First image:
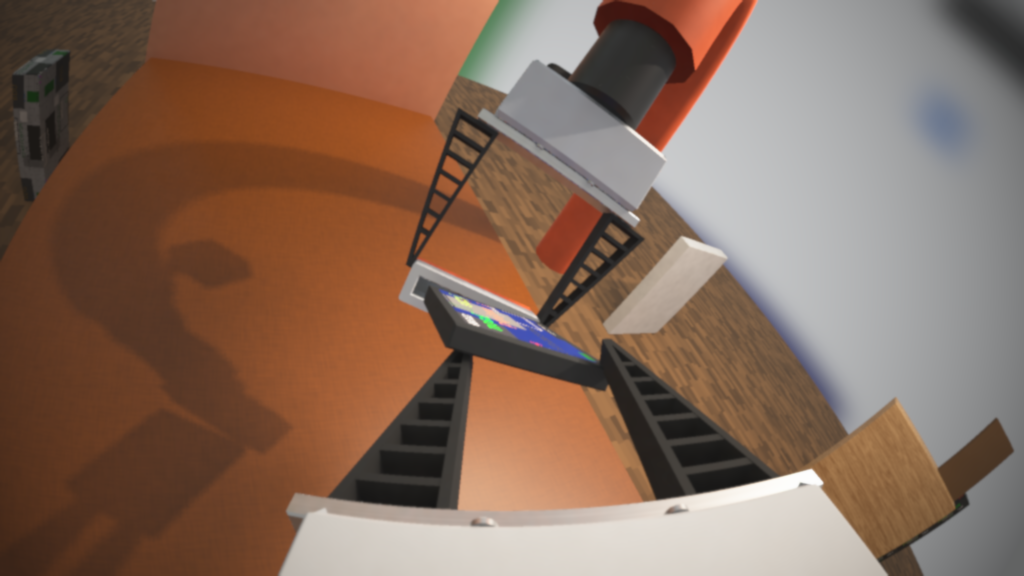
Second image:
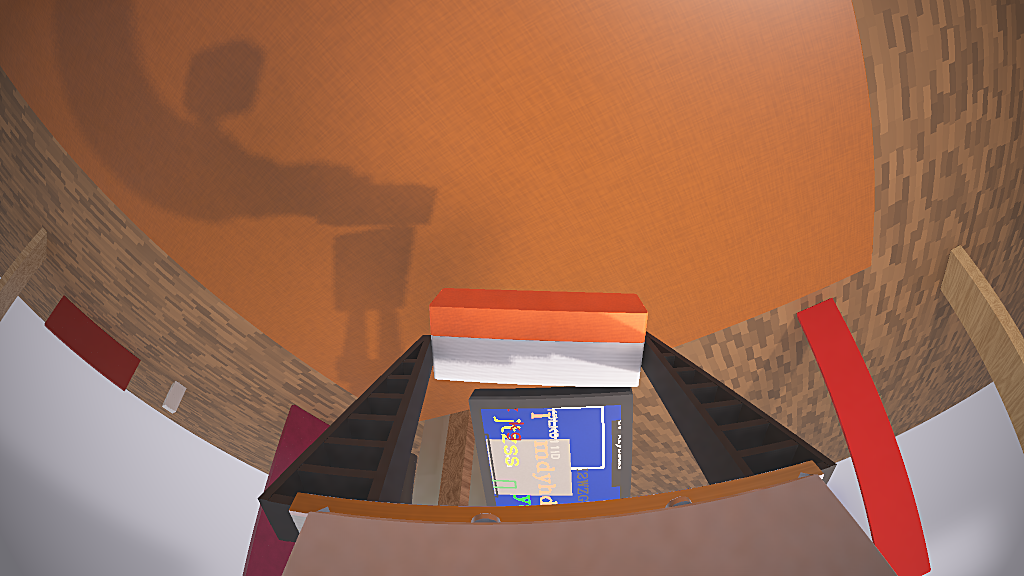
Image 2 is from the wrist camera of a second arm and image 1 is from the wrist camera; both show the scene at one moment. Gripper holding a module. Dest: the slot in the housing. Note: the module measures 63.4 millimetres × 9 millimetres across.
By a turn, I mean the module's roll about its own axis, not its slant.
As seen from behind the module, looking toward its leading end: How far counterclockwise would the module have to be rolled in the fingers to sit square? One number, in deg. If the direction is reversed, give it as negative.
21

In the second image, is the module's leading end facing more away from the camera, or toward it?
Toward
